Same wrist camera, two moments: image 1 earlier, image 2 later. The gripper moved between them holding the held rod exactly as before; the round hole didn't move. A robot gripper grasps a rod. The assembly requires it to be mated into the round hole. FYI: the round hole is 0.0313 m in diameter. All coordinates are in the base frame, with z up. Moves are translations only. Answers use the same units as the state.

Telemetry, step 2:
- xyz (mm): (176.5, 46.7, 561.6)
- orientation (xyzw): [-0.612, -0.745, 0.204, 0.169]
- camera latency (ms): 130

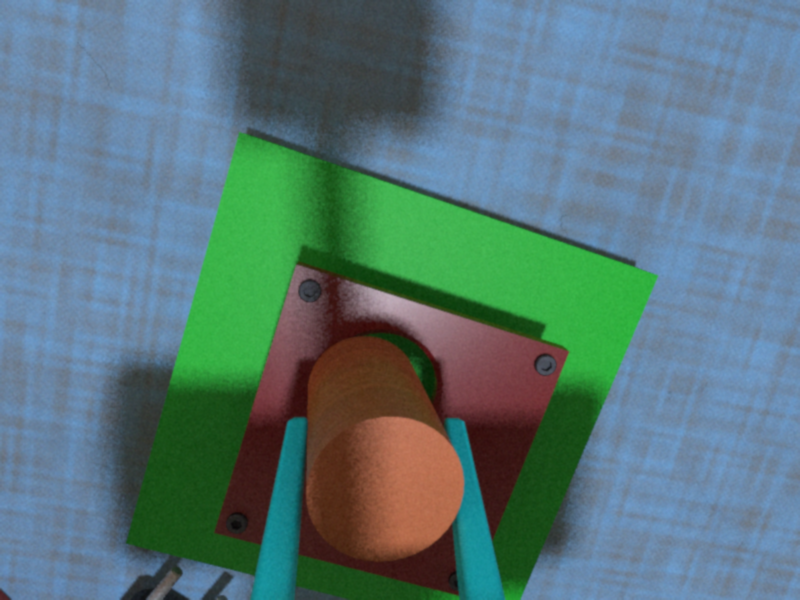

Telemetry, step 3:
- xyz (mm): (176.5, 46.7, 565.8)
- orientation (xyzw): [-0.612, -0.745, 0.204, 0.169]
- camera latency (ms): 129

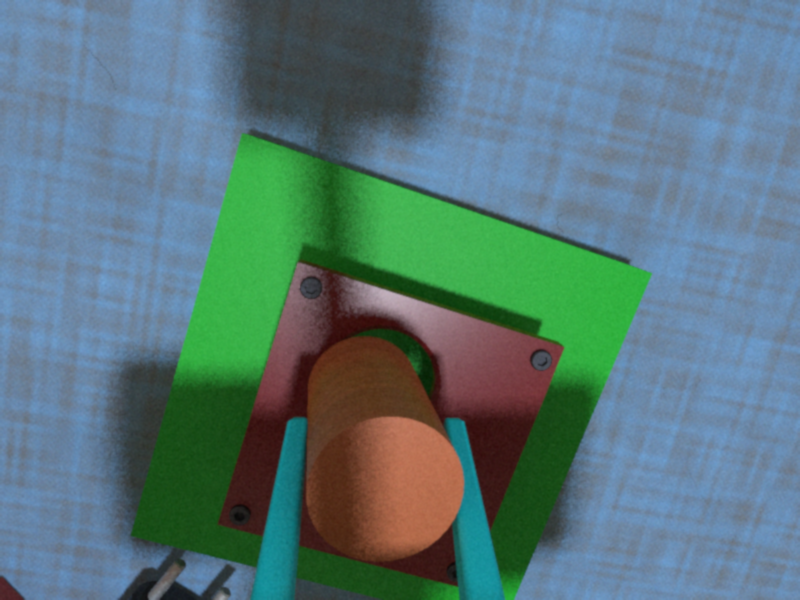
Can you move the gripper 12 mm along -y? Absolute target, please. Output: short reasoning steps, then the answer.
Now at (176.5, 46.7, 565.8)
Move by (0.0, -12.0, 0.0)
x: 176.5 + 0.0 = 176.5
y: 46.7 - 12.0 = 34.7
z: 565.8 + 0.0 = 565.8
So: (176.5, 34.7, 565.8)
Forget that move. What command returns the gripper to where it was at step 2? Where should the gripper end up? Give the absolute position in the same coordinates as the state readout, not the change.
(176.5, 46.7, 561.6)
